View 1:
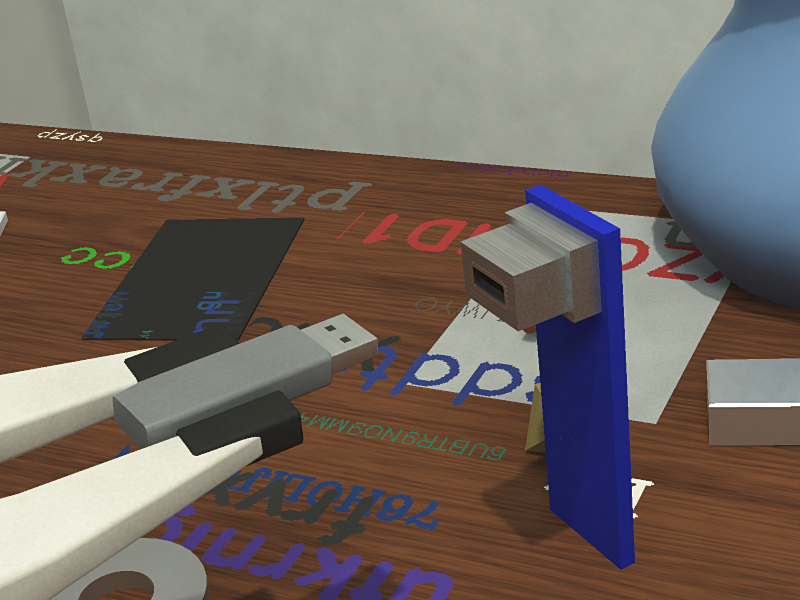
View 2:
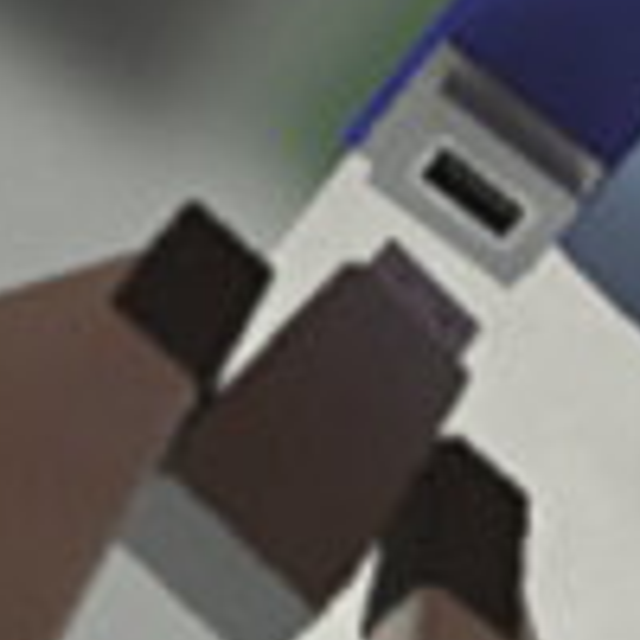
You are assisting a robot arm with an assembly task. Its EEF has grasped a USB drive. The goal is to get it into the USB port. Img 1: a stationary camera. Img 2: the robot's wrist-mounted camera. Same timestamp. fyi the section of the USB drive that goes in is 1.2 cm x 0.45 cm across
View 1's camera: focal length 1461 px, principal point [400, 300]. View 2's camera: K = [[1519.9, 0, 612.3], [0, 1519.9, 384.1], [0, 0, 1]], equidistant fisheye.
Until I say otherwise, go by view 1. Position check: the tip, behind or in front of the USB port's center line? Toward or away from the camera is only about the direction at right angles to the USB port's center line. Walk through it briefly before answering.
View 1: tip at [360, 334], USB port at [488, 285]
View 2: tip at [423, 294], USB port at [473, 193]
Let g be the gap along the axis, d the offset away from view 1's camera, and s the offset downward in view 1
s ≈ -0.2 mm
In view 1 it looks 28.0 mm out along the axis: 0.9 g + 0.44 d = 28.0
In view 2 it looks -2.1 mm across the axis (right is positive): 0.99 d - 0.13 s = -2.1
Solving: g = 32.2 mm, d = -2.1 mm
=> in front
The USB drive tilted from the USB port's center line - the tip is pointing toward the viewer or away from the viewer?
away
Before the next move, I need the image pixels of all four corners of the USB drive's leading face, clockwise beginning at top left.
[343, 312], [378, 337], [378, 356], [343, 331]
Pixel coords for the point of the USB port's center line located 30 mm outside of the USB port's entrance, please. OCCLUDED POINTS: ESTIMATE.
[367, 332]
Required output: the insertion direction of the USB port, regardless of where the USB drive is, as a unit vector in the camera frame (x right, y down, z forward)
[0.86, -0.33, 0.39]
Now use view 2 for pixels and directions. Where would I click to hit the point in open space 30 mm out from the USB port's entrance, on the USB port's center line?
[449, 287]
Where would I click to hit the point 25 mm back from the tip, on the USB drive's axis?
[343, 399]
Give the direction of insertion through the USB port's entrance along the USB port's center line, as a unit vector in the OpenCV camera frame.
[-0.01, -0.41, 0.91]
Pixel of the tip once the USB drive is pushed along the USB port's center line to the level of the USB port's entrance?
[453, 192]
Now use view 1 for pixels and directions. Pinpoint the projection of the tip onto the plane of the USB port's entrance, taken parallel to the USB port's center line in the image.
[492, 283]
